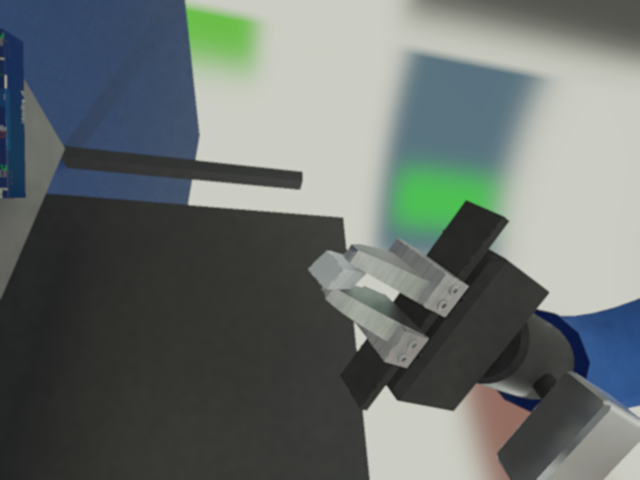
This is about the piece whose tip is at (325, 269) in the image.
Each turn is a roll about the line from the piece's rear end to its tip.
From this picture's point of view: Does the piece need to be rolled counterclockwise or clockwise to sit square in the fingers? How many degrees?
counterclockwise, 10.1°
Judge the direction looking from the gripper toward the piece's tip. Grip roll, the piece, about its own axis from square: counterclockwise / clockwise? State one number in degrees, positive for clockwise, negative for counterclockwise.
-10.1
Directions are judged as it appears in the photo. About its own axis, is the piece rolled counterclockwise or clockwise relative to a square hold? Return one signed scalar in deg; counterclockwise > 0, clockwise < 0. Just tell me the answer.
-10.1
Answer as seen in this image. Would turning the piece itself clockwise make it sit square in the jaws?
no
